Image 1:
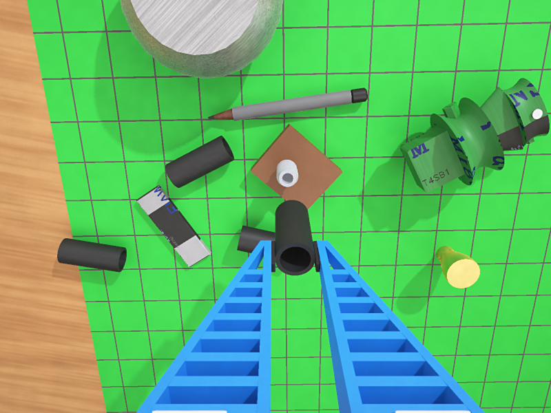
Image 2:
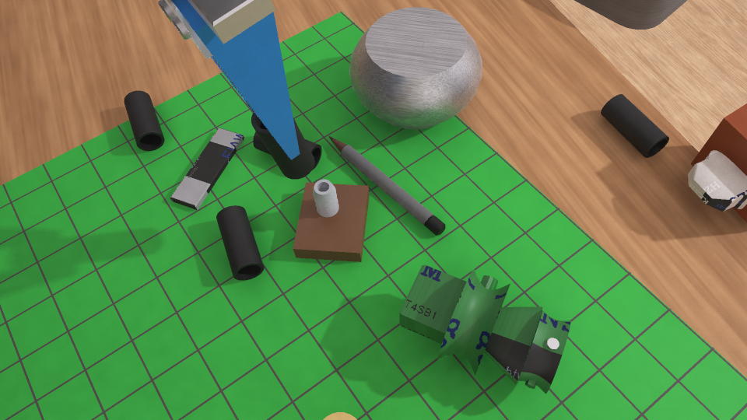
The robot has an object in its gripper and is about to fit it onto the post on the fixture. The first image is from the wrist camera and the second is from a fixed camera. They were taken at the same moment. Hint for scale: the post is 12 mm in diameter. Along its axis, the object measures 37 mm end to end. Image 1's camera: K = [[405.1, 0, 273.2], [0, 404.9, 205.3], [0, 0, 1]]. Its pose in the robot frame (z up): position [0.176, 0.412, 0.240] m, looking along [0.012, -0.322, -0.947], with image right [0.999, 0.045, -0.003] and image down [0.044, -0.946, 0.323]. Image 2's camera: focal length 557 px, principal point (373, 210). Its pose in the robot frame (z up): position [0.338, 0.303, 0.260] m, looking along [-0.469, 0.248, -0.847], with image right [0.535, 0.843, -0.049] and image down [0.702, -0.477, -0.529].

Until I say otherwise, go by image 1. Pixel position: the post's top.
(287, 178)
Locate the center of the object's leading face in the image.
(291, 214)
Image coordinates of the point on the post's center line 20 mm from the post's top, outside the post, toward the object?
(288, 189)
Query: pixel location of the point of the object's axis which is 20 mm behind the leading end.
(293, 236)
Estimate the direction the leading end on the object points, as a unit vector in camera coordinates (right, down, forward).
[0.00, -0.47, 0.88]
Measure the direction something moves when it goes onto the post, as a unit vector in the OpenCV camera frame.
[0.00, -0.32, 0.95]
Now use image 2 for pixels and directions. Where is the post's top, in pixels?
(323, 186)
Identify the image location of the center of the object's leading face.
(297, 164)
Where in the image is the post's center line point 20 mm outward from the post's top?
(317, 163)
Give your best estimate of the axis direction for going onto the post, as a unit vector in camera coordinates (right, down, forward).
[0.05, 0.53, 0.85]
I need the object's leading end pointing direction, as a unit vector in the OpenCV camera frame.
[0.18, 0.44, 0.88]
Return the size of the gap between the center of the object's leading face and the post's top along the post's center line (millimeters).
28.5
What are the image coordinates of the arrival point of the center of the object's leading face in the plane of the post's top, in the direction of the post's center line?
(307, 198)
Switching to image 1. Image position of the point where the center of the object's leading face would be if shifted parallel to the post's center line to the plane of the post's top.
(289, 196)
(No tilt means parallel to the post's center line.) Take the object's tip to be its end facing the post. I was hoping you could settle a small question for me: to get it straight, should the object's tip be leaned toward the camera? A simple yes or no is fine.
No
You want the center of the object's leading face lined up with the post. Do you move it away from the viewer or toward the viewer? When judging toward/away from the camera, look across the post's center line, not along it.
Toward
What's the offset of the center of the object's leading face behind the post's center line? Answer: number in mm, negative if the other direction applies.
+10.2
